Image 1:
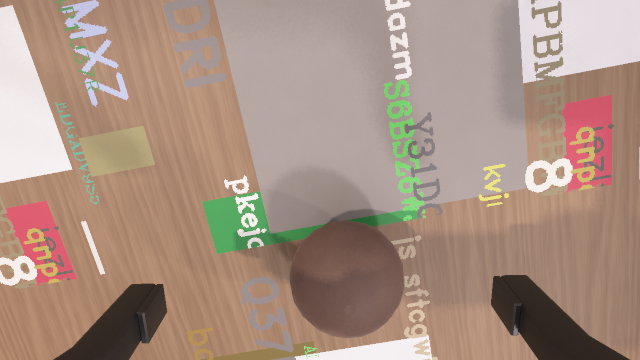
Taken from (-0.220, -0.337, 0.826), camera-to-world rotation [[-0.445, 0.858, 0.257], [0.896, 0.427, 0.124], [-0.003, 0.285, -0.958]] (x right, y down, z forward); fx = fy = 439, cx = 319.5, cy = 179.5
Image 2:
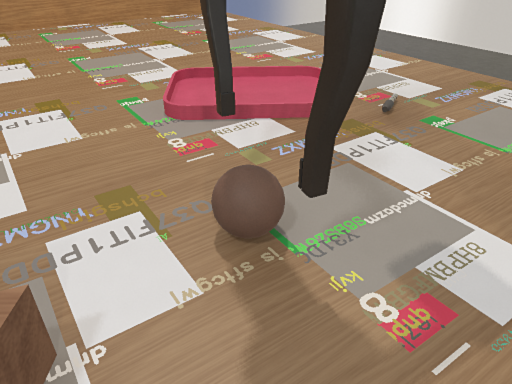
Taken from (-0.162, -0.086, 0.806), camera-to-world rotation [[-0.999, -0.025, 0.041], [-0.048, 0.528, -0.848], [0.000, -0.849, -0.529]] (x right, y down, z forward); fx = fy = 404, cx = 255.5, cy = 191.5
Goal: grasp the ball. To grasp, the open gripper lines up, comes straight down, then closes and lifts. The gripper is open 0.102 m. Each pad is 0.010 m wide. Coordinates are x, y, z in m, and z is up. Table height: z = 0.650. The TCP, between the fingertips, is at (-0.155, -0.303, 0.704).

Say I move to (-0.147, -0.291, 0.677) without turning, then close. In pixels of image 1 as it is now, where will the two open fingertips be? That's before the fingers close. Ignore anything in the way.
(213, 286) and (481, 280)

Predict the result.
It's held firmly, and lifts cleanly.

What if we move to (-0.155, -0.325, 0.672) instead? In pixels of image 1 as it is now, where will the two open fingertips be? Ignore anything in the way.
(138, 228) and (408, 221)

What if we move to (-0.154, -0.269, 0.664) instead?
(274, 278) and (524, 273)
